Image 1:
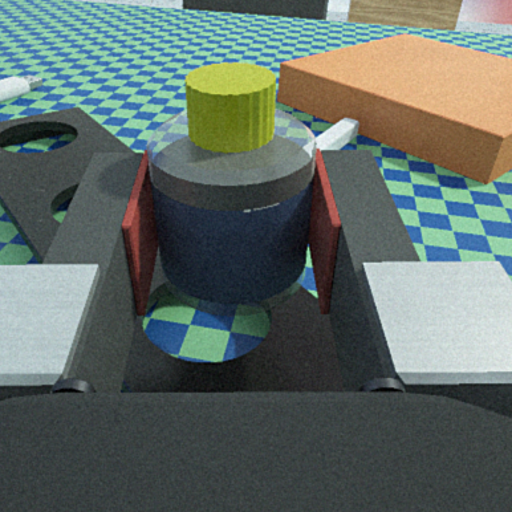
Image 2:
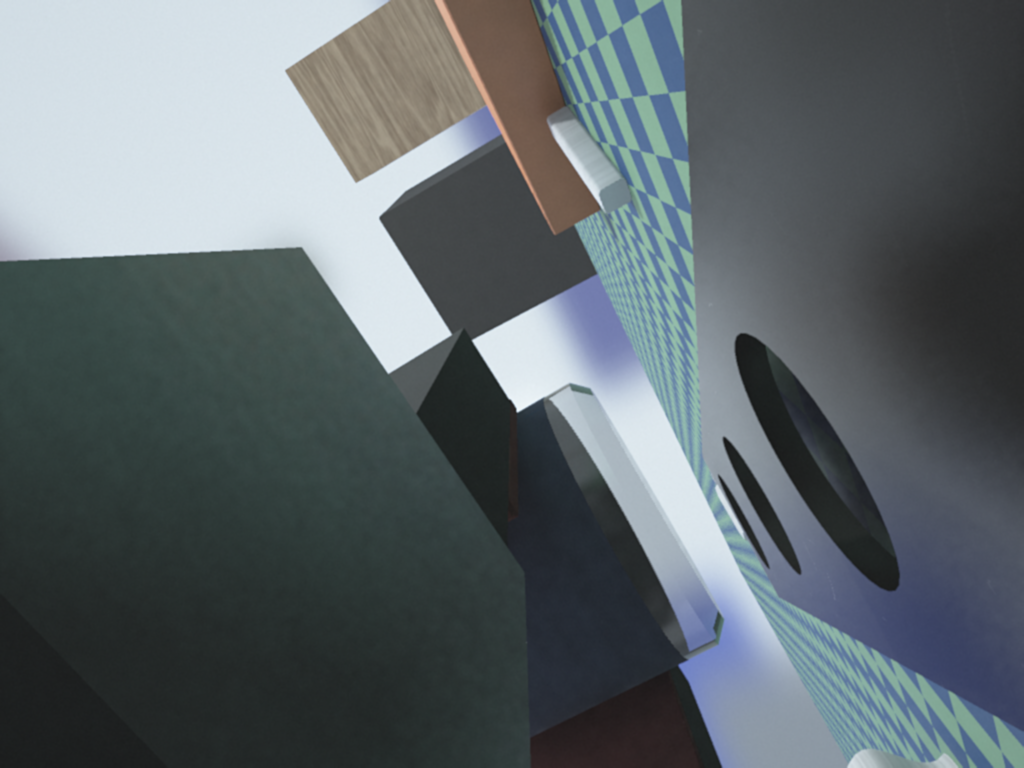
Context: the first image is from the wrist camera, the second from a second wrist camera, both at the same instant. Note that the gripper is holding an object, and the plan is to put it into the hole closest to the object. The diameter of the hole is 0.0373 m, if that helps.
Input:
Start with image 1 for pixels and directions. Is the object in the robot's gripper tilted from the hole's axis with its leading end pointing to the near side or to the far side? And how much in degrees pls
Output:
Far side, 3°
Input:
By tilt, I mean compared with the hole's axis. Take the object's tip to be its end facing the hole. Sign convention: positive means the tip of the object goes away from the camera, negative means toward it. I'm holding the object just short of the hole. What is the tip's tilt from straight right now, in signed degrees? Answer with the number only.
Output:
3
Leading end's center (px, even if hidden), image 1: (233,270)
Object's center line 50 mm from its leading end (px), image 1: (230,79)
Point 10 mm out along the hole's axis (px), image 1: (207,285)
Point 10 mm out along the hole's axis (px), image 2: (734,486)
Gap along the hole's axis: 20.3 mm
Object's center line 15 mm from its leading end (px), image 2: (553,550)
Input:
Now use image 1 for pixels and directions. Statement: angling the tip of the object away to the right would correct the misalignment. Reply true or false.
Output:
false
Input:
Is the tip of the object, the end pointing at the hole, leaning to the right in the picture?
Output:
Yes
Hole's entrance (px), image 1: (207,312)
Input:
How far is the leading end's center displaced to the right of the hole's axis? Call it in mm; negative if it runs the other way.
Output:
6.9
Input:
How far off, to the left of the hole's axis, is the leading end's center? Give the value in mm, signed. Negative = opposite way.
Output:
-6.9
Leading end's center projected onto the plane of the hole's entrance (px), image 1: (230,327)
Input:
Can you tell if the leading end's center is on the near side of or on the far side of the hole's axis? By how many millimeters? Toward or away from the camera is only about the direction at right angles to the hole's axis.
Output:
Near side, 5.9 mm
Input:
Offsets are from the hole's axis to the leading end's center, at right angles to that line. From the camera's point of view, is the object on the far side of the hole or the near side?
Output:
The near side
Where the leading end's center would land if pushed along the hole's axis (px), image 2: (806,427)
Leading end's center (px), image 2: (653,496)
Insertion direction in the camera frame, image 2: [0.88, -0.45, -0.16]
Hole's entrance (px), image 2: (804,455)
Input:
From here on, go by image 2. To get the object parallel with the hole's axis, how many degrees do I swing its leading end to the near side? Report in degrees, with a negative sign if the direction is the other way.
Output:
1
